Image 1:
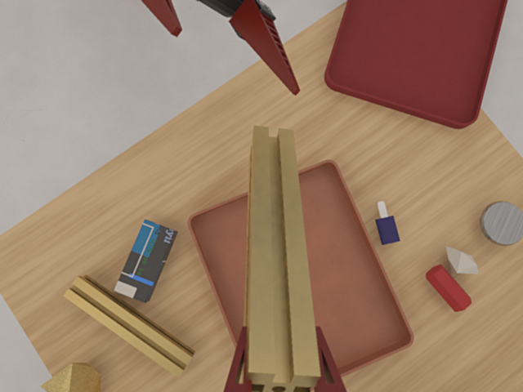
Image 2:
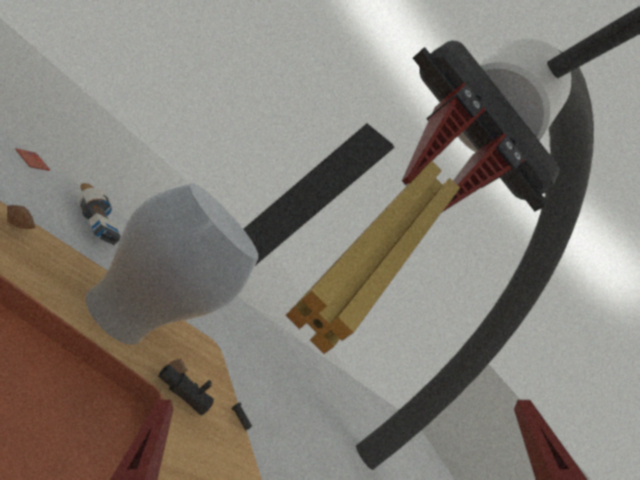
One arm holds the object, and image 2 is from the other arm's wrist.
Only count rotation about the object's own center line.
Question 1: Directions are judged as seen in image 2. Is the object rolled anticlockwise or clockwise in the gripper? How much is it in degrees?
anticlockwise, 8 deg
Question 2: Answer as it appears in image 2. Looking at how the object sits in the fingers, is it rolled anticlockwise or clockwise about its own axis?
anticlockwise
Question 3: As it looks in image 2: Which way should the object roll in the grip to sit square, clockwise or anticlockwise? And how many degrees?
clockwise, 8 deg
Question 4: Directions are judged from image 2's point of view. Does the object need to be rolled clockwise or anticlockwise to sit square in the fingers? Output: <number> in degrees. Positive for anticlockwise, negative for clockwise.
-8
